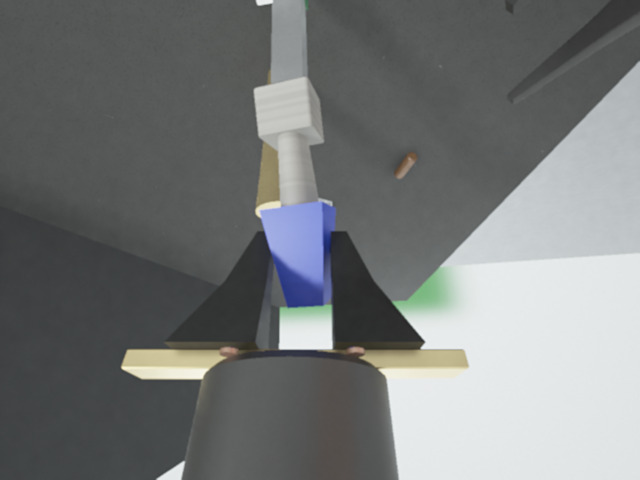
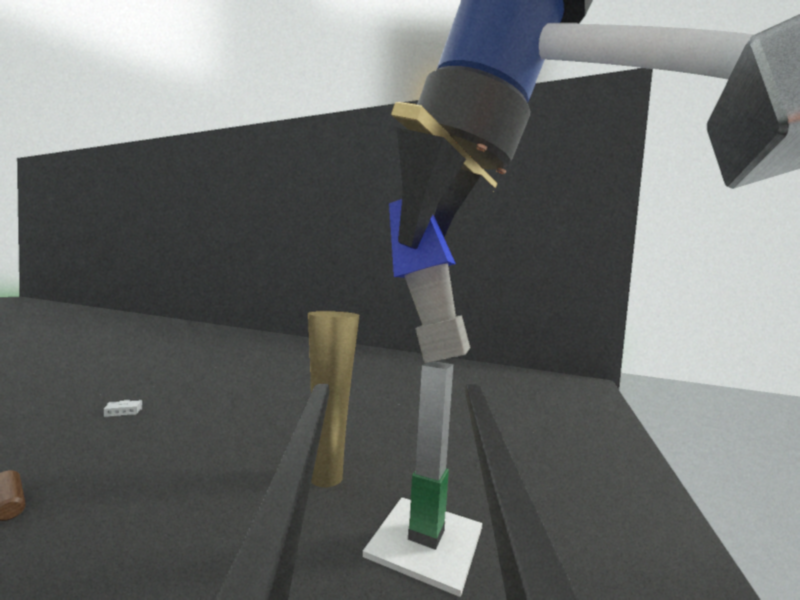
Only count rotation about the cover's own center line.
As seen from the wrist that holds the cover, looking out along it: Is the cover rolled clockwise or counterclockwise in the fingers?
Counterclockwise
